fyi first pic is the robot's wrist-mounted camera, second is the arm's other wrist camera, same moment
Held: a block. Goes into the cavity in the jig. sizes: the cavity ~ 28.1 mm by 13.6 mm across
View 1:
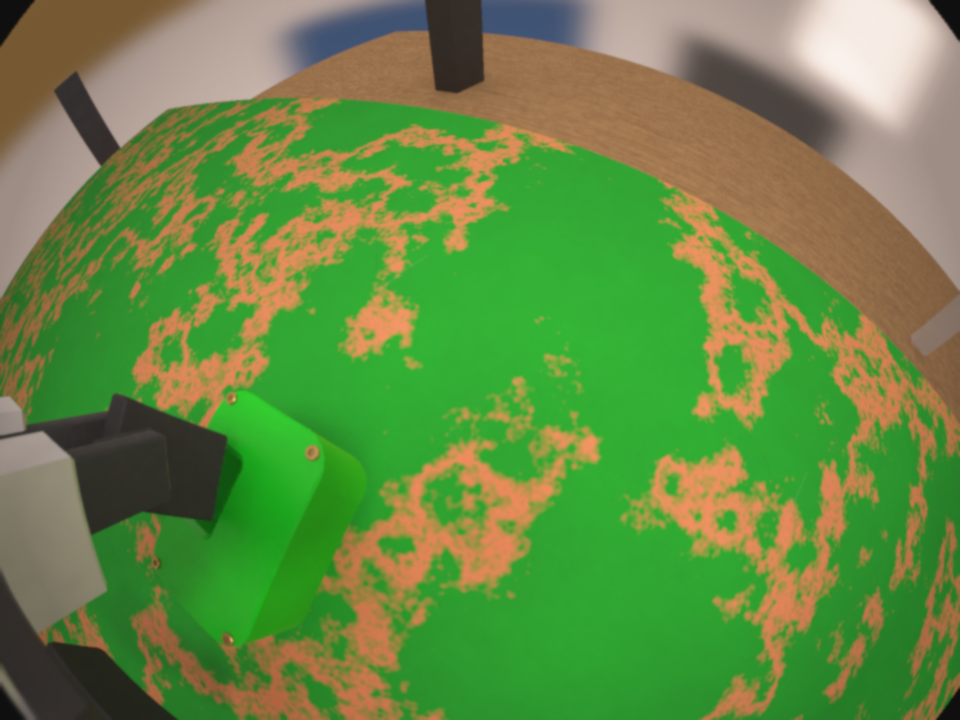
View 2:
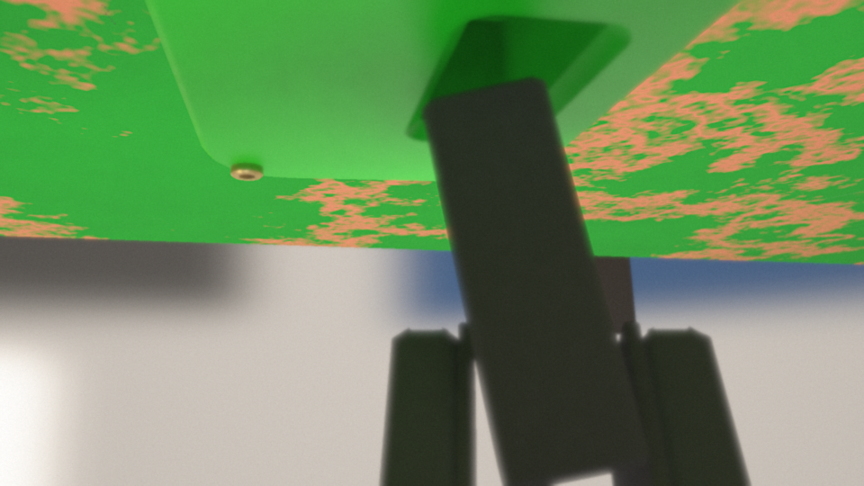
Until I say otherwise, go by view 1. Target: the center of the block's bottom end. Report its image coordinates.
(210, 474)
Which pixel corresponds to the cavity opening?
(210, 488)
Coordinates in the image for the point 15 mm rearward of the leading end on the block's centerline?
(171, 465)
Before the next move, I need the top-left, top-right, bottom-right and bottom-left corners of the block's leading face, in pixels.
(209, 432), (228, 438), (213, 519), (194, 509)
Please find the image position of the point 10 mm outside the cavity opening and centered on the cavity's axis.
(189, 482)
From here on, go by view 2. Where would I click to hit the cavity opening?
(501, 94)
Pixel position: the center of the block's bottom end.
(482, 141)
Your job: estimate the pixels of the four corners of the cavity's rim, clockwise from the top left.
(477, 24), (617, 35), (517, 140), (417, 136)
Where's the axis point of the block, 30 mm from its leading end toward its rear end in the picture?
(545, 399)
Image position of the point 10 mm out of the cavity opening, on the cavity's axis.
(506, 180)
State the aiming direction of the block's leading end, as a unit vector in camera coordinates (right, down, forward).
[-0.20, -0.94, 0.28]
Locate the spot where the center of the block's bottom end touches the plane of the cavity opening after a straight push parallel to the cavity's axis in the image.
(481, 110)
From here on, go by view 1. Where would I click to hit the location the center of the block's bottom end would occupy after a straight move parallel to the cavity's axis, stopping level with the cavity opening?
(217, 477)
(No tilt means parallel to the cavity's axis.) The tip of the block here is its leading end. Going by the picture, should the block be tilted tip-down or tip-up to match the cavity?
tip-down
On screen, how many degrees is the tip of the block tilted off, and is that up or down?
4°, up
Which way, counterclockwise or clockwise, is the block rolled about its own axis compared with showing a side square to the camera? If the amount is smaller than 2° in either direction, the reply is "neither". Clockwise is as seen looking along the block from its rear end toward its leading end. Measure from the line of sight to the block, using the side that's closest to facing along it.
Clockwise
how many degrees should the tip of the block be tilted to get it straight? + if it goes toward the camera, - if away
-10°
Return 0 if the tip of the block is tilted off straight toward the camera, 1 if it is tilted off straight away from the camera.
0
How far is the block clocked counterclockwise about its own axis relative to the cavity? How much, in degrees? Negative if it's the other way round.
16
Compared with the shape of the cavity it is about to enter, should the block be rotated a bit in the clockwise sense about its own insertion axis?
Yes
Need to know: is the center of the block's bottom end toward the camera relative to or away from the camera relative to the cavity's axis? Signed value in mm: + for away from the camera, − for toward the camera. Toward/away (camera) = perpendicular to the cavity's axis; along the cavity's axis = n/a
-2.6
